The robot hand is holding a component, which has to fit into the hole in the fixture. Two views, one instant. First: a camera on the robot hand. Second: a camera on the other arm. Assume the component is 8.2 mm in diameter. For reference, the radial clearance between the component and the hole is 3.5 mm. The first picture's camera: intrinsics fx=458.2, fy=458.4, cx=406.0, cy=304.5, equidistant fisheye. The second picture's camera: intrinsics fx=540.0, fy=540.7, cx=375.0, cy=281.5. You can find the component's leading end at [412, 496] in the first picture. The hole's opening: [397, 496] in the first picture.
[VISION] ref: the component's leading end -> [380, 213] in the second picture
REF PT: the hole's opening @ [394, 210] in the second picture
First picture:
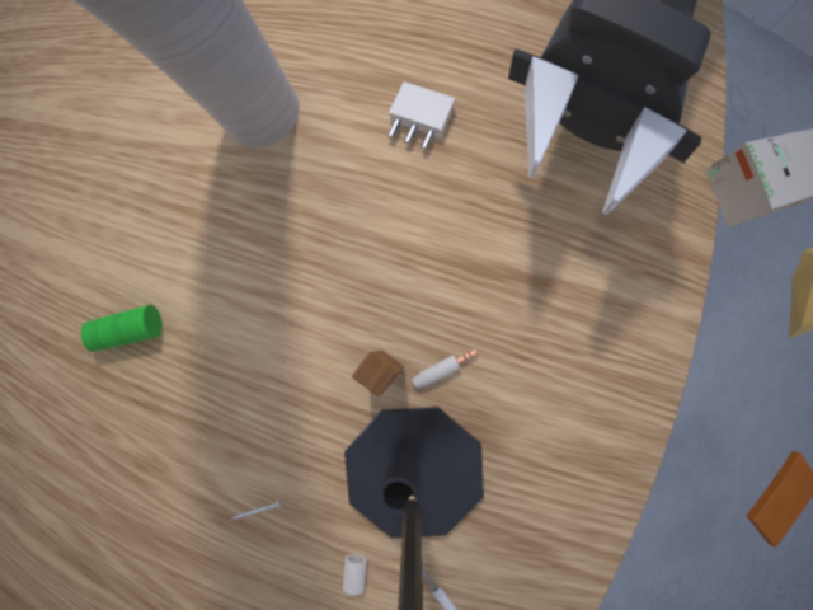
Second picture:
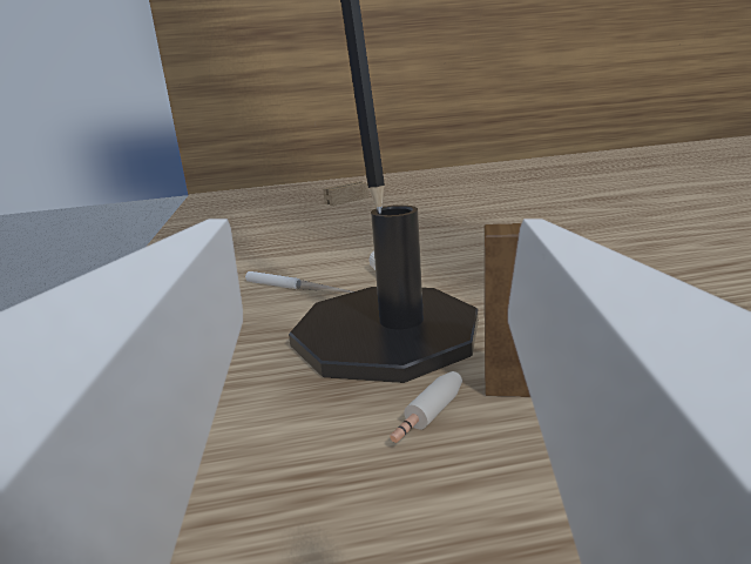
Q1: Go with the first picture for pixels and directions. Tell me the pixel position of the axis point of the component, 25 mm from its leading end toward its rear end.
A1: [412, 517]
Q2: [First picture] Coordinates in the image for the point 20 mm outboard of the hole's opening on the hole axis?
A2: [394, 510]
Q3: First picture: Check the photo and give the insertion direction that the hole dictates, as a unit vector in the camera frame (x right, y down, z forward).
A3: [0.05, 0.08, 1.00]
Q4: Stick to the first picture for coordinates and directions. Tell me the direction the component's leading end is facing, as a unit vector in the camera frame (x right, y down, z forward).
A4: [0.02, 0.00, 1.00]
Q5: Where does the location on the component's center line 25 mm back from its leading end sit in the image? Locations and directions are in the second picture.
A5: [371, 155]
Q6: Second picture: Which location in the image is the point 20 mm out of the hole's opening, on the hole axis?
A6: [391, 165]
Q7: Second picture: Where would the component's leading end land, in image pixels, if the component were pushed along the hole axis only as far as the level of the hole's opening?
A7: [380, 213]
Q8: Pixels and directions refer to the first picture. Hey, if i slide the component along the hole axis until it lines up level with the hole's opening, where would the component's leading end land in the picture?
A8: [412, 496]
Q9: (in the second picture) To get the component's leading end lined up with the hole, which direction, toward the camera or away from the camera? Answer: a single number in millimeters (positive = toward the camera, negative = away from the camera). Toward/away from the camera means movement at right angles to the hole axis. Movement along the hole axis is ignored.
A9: -3.7
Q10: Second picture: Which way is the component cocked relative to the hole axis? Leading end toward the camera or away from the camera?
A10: toward
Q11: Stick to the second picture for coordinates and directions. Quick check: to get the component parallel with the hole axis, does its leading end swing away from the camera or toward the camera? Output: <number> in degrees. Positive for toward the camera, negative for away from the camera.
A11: -3
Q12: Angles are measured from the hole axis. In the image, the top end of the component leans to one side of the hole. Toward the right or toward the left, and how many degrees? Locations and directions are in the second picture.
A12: Toward the left, 4°
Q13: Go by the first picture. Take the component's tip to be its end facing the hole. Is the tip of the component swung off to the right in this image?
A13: No.
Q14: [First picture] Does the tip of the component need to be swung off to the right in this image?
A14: Yes.
